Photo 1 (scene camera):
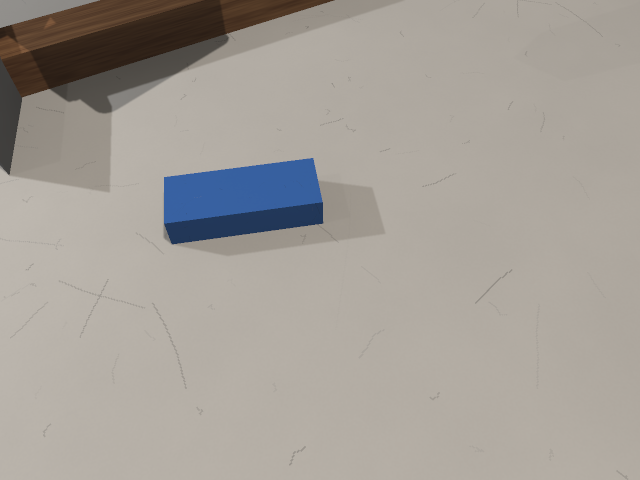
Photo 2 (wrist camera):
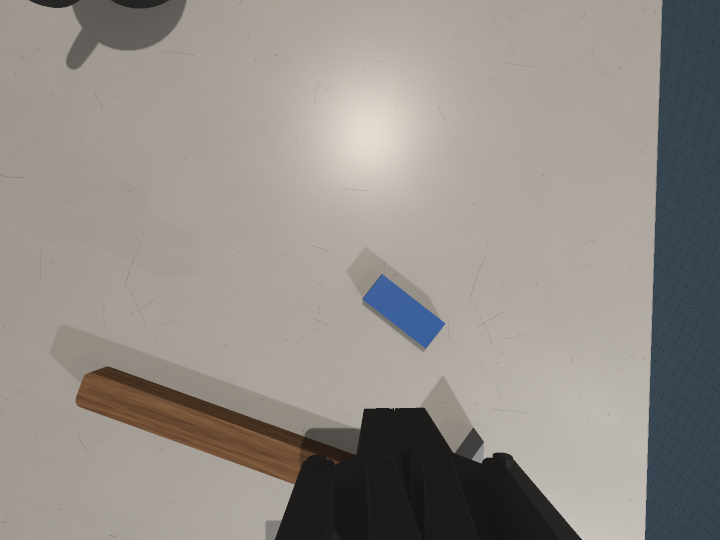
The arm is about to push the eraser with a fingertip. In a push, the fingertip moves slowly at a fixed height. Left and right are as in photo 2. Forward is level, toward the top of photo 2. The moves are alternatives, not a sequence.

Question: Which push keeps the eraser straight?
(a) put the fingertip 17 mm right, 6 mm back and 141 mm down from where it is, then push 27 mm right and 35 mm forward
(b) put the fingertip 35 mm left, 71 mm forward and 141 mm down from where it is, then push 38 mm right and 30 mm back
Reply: (b)

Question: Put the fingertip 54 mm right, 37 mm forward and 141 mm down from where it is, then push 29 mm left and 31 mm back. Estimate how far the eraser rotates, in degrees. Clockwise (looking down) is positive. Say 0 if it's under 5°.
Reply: 56

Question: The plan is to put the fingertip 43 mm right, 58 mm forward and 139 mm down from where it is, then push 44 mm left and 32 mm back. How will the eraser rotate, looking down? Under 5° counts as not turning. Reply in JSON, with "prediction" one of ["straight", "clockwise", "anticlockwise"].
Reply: {"prediction": "anticlockwise"}

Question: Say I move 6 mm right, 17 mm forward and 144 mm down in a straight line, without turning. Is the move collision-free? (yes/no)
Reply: no

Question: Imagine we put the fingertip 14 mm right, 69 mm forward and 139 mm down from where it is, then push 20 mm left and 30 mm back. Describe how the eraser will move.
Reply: It slides, and turns counterclockwise by about 45° (seen from above).

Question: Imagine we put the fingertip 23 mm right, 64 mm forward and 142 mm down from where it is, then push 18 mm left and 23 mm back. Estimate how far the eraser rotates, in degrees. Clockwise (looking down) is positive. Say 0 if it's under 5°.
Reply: -38

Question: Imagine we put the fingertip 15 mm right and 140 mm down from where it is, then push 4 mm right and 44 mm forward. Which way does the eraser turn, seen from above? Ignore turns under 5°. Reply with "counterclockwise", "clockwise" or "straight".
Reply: counterclockwise

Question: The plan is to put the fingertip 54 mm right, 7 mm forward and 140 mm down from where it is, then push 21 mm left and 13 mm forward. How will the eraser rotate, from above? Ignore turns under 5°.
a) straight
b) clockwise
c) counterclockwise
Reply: a

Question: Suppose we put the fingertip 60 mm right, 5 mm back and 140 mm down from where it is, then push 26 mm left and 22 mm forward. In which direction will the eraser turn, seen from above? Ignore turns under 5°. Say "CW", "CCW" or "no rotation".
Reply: no rotation

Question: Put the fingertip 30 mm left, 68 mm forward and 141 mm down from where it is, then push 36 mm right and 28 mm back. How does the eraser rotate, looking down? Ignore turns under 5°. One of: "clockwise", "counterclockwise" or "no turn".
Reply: no turn

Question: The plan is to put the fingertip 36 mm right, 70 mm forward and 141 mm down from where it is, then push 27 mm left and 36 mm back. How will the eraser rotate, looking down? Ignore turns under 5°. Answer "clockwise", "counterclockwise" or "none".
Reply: counterclockwise
